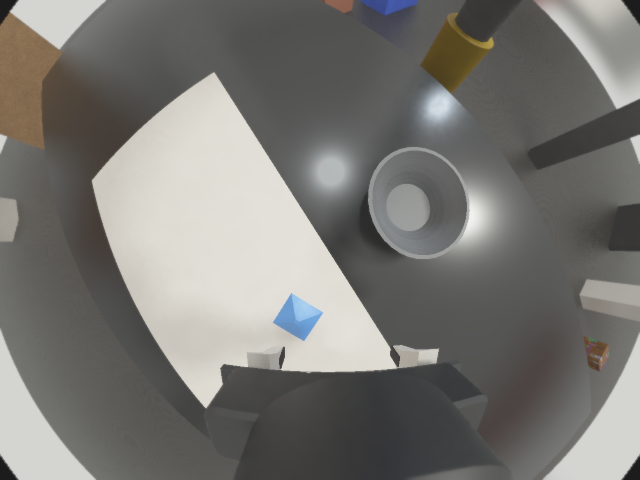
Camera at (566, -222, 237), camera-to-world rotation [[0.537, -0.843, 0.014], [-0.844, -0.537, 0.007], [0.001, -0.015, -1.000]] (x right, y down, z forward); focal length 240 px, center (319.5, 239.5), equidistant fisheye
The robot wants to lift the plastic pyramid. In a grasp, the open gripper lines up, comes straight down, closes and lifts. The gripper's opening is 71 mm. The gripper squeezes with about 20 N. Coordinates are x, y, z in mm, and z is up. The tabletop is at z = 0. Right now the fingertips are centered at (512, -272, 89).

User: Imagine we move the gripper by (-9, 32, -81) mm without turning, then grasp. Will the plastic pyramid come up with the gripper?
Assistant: No.
